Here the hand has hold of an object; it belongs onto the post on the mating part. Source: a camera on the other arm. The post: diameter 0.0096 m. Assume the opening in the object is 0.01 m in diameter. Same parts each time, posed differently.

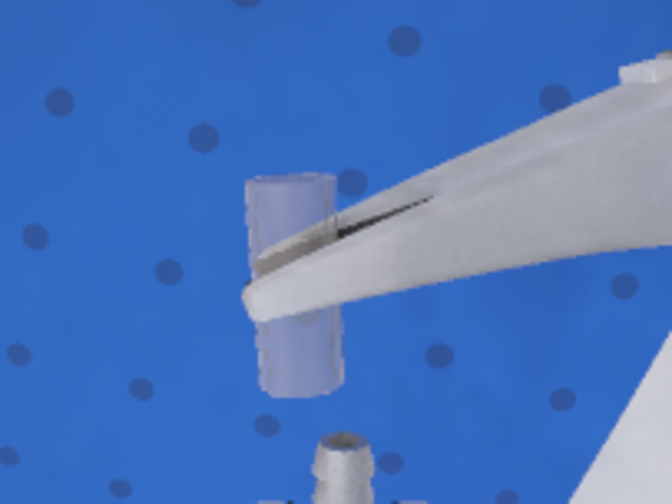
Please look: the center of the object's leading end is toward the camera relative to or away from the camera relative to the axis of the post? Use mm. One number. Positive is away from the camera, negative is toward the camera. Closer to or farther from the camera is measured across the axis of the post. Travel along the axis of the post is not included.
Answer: +3.7

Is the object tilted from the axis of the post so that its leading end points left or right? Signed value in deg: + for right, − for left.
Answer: +2.6

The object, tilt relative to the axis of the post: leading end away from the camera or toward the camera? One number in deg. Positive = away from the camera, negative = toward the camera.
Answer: +0.1

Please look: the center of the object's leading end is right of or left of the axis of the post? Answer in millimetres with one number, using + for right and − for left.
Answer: -6.2

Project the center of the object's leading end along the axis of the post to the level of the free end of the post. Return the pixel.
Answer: (303, 431)

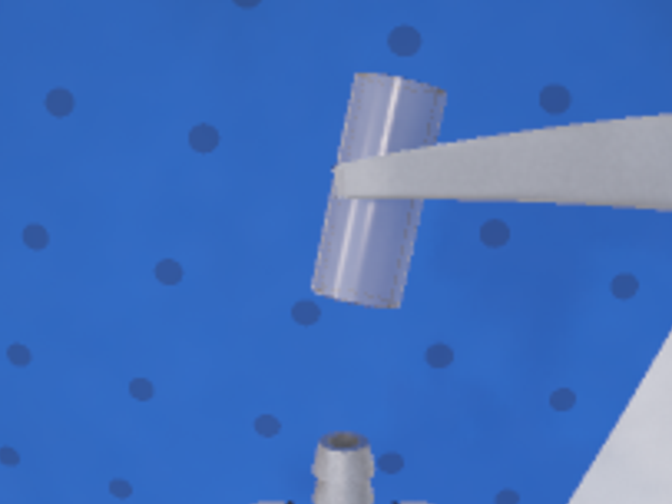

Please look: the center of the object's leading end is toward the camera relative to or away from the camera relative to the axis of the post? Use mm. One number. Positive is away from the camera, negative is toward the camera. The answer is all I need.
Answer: 0.0

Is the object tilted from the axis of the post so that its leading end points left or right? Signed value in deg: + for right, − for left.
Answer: -11.1

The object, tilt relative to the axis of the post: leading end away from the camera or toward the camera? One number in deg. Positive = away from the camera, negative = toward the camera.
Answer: -6.0

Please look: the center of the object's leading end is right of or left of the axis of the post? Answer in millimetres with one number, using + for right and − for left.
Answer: +1.5

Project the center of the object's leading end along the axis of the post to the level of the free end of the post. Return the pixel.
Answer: (354, 441)

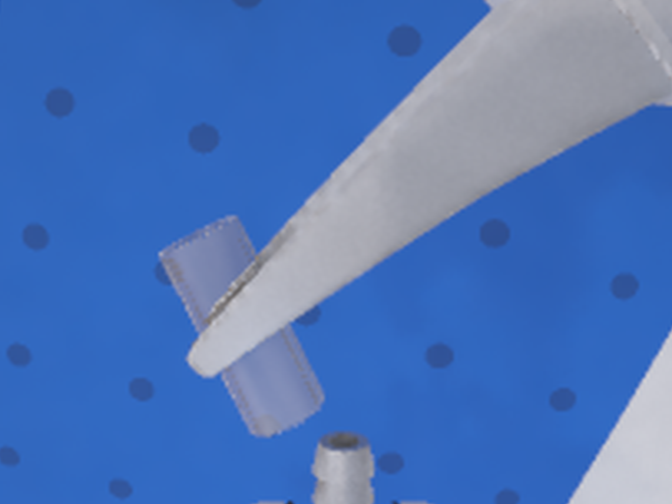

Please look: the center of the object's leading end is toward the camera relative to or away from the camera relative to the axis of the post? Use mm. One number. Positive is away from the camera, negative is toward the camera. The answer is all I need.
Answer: +4.4

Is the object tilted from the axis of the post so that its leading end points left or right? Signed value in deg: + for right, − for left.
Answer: +23.8

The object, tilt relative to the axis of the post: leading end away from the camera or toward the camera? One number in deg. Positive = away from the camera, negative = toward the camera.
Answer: -1.1

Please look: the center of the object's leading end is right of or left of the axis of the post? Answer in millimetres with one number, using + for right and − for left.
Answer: -8.4

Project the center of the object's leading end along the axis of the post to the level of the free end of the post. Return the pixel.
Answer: (288, 430)

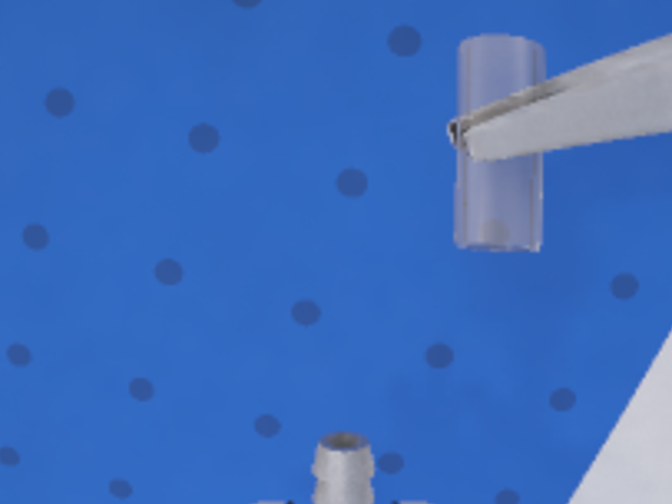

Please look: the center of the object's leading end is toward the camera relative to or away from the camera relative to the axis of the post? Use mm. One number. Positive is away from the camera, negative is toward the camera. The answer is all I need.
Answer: +7.7

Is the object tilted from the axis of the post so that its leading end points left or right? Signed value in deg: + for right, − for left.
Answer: -0.2

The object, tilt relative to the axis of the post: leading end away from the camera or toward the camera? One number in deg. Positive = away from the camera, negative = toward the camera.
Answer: -15.7

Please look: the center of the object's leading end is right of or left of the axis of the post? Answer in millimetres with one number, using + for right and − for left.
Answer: +21.5

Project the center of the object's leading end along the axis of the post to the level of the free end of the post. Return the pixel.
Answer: (483, 428)

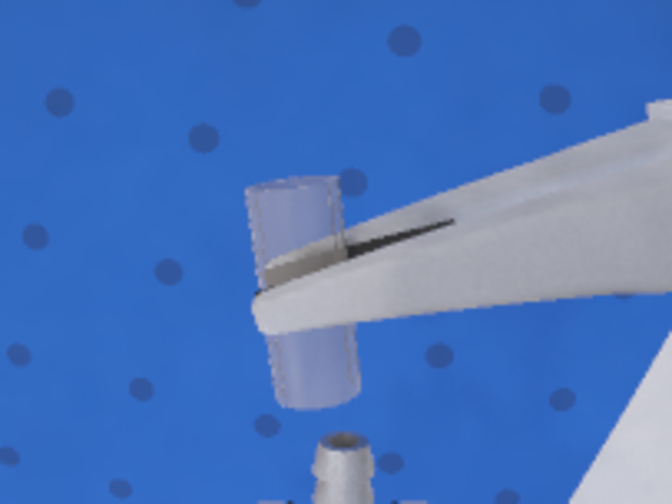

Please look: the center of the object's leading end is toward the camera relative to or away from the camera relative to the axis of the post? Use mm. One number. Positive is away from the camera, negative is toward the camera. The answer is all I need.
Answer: -0.4

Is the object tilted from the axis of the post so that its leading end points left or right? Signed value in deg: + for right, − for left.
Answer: +6.3

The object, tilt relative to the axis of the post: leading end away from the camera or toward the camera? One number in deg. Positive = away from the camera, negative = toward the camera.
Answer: +0.4

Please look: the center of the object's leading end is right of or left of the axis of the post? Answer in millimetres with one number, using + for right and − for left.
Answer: -3.7

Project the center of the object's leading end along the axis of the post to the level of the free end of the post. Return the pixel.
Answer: (319, 442)

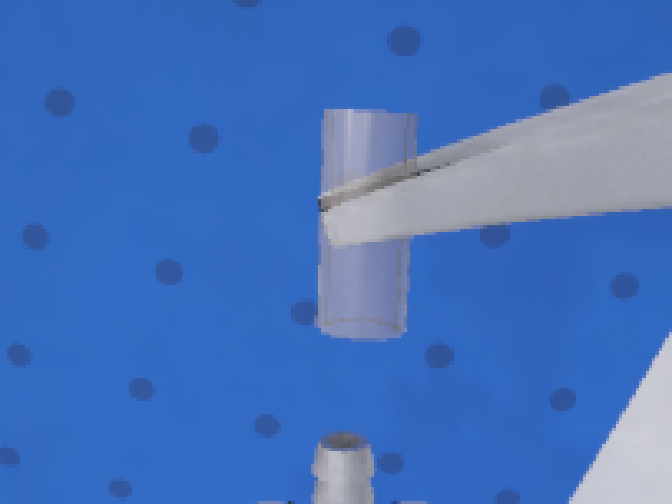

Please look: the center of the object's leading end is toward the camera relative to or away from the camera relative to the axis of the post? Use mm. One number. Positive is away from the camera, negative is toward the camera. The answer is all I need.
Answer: +0.3

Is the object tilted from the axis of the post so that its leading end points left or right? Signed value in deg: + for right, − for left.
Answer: -2.0

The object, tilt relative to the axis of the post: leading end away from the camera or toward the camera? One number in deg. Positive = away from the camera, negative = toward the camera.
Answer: -2.2

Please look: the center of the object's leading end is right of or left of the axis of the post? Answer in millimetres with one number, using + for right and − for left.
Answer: +2.4

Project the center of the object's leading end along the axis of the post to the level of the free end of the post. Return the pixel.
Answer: (359, 440)

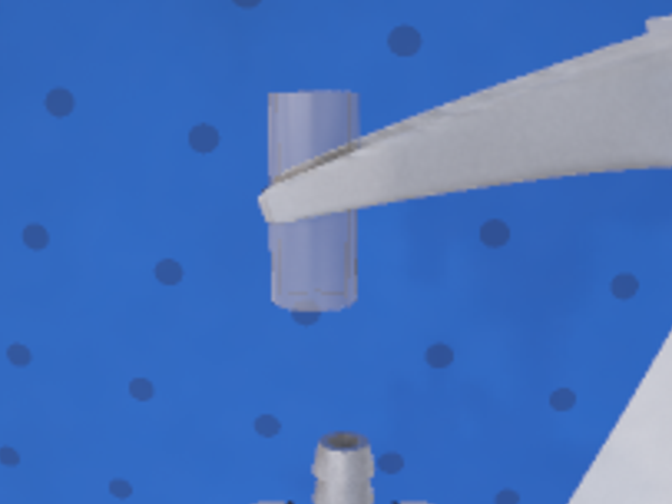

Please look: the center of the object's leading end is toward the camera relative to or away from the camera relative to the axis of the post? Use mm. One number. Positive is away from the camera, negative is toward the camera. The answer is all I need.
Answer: +6.6

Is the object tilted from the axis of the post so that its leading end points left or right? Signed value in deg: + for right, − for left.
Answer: 0.0

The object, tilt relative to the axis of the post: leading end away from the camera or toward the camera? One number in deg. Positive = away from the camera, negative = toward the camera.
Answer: 0.0

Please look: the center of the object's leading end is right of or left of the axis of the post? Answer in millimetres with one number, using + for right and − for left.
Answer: -4.3

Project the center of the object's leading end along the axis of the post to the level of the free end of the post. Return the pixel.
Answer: (315, 424)
